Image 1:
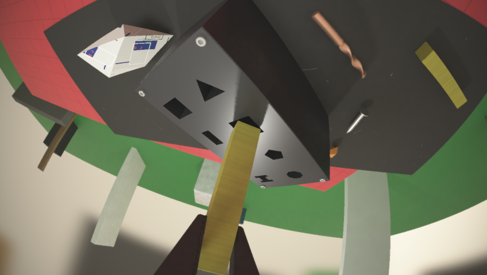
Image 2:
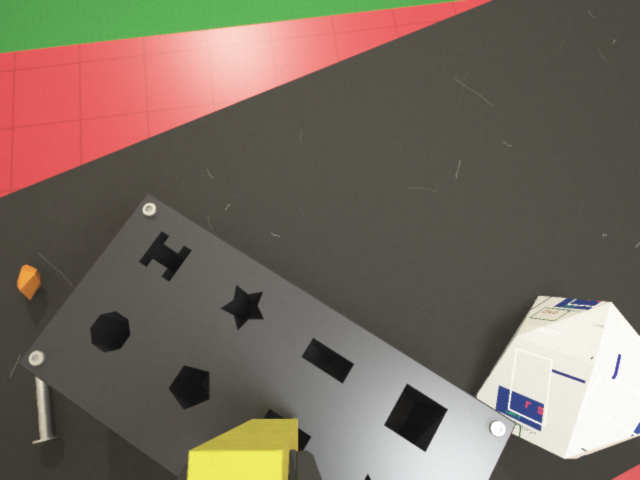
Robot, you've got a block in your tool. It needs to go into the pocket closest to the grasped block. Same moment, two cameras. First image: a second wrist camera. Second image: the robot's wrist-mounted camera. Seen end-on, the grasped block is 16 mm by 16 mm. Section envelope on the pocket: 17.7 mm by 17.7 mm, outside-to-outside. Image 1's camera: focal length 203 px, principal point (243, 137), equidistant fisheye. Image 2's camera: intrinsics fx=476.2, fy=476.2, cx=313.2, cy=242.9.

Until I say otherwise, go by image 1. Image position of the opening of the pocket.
(246, 127)
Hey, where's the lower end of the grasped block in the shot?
(245, 130)
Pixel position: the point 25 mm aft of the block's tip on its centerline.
(236, 163)
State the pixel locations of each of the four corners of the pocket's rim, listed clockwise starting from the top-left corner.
(228, 123), (248, 115), (264, 131), (244, 137)
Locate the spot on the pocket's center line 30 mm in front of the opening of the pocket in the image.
(235, 166)
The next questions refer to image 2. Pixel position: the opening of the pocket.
(276, 445)
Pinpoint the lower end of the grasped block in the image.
(275, 443)
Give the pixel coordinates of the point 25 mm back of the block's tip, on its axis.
(268, 452)
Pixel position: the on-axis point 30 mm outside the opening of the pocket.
(269, 460)
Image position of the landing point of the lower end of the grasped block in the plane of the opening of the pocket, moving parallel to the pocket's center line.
(275, 442)
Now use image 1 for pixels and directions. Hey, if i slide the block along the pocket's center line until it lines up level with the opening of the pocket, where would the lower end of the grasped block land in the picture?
(246, 128)
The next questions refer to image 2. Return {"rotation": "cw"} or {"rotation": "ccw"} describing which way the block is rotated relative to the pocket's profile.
{"rotation": "ccw"}
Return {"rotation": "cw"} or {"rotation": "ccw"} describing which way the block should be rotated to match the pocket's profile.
{"rotation": "cw"}
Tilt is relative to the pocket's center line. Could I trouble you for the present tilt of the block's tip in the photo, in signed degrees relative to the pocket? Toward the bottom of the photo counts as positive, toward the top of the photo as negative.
+2°
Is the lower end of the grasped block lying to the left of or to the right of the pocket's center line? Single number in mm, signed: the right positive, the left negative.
-0.4
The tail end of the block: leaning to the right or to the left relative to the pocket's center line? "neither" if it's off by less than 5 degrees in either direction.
neither
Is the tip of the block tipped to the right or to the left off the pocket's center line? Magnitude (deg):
0 degrees
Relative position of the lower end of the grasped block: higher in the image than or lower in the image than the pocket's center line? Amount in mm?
0.9 mm higher
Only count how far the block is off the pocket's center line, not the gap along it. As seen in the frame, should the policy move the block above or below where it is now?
Below
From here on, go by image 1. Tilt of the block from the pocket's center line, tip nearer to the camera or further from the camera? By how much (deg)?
2 degrees nearer
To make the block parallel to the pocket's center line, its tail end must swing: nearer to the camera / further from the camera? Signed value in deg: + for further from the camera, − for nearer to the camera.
-2
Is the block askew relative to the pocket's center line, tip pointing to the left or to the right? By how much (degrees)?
0 degrees
